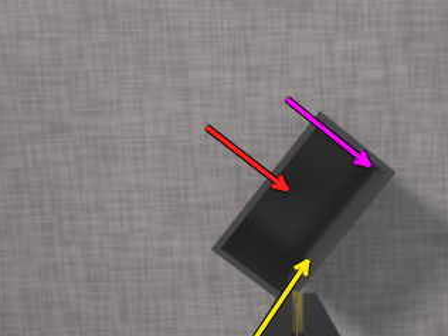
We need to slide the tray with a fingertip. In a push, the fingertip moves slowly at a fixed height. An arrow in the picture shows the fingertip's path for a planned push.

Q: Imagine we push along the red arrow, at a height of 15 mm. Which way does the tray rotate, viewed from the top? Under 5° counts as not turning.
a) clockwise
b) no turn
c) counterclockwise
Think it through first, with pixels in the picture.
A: The push goes from [208, 128] to [285, 188].
In the picture, it goes mostly right.
The center of mass is at [302, 201].
The push's line passes through the center of mass.
Pushing right, through the center of mass, slides it with almost no turn.
Answer: b
